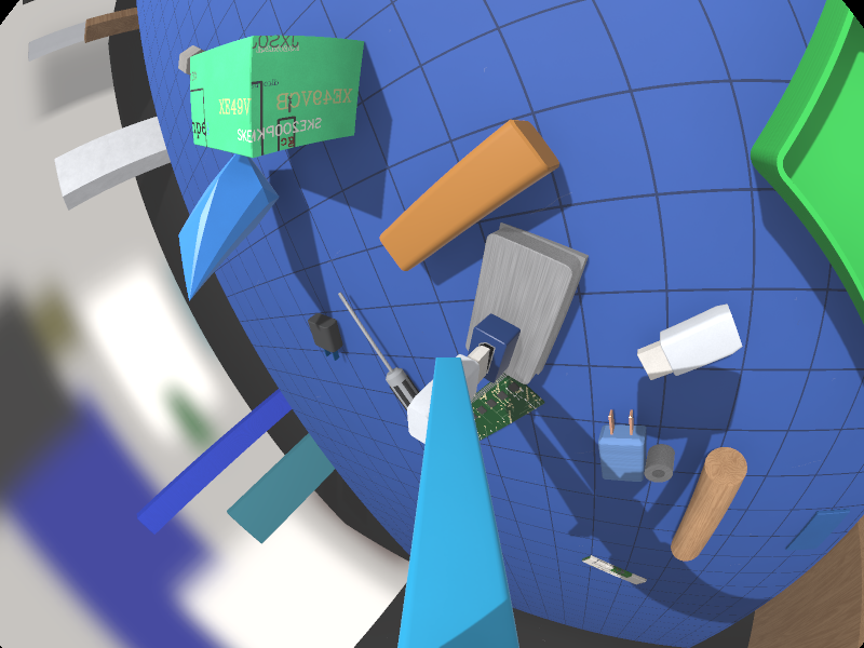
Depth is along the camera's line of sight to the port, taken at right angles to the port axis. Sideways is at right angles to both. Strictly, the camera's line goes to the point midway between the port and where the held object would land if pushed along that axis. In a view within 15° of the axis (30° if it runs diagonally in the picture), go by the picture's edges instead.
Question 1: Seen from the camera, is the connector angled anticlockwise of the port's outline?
Yes

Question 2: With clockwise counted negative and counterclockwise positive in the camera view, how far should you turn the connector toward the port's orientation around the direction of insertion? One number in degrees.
-6.3°

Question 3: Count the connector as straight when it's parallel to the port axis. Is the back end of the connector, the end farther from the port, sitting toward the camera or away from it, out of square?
Toward the camera

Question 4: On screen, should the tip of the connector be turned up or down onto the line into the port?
down

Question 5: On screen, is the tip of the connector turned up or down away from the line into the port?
up

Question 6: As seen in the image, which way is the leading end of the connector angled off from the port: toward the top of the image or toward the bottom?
top
